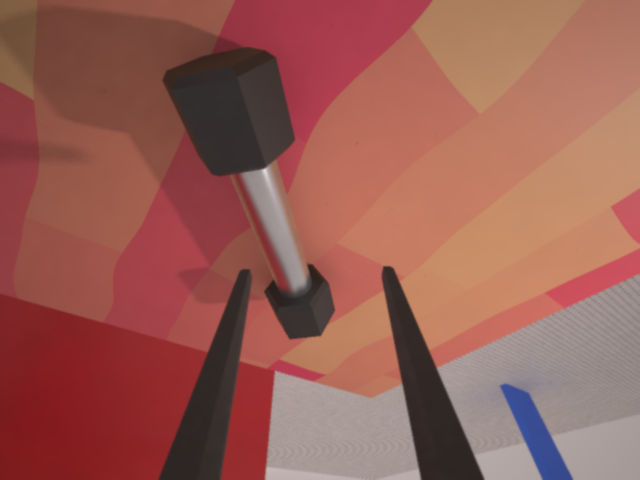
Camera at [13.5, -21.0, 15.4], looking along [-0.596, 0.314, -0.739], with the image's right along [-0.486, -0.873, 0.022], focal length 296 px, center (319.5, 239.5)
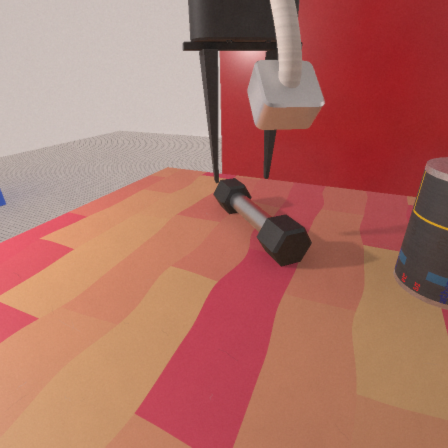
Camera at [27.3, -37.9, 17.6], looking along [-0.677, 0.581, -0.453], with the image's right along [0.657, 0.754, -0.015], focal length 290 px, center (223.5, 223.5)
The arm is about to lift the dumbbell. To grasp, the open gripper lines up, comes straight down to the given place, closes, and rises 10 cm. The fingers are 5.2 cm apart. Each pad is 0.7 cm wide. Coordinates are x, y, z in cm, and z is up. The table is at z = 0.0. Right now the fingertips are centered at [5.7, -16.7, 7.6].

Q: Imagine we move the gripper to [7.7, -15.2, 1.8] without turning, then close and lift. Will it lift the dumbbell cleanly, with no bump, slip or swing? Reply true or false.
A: false

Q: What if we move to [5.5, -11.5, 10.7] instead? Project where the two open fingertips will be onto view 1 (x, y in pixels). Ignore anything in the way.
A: [130, 386] and [268, 382]

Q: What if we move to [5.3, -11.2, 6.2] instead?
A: [171, 295] and [276, 292]
